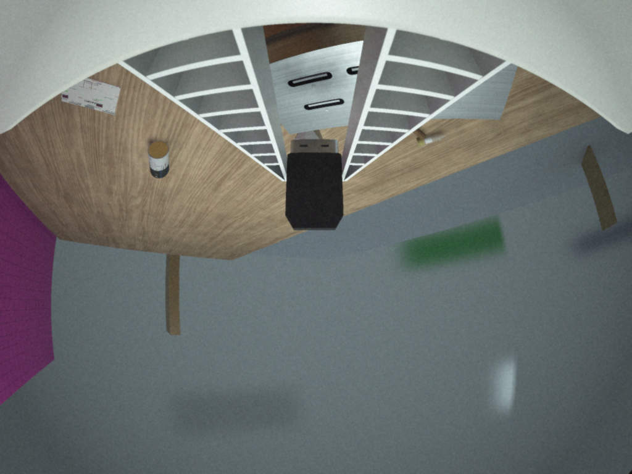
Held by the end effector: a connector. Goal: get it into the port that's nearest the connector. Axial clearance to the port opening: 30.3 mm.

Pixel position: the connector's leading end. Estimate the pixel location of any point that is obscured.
(314, 141)

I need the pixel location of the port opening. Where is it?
(323, 104)

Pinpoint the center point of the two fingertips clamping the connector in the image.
(314, 174)

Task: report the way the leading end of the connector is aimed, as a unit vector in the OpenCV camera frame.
[0.00, -0.98, 0.18]

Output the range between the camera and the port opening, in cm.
15.0 cm

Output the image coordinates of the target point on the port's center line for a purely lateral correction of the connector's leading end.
(319, 146)

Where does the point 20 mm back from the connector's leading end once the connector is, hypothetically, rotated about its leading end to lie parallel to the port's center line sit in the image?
(310, 176)

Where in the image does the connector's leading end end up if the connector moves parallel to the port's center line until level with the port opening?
(319, 98)

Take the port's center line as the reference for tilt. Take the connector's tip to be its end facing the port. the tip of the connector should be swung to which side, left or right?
right

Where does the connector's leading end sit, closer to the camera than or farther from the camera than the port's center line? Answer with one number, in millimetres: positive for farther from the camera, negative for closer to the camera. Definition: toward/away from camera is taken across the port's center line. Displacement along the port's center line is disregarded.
-5

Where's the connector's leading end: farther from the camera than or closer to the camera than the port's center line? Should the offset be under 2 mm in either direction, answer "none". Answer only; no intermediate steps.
Closer

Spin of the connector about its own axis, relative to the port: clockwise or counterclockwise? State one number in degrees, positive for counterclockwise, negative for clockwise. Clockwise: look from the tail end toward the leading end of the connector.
-22

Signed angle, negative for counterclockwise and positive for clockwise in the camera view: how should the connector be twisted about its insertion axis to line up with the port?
-22°

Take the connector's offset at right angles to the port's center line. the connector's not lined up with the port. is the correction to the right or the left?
to the right

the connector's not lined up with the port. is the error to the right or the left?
to the left
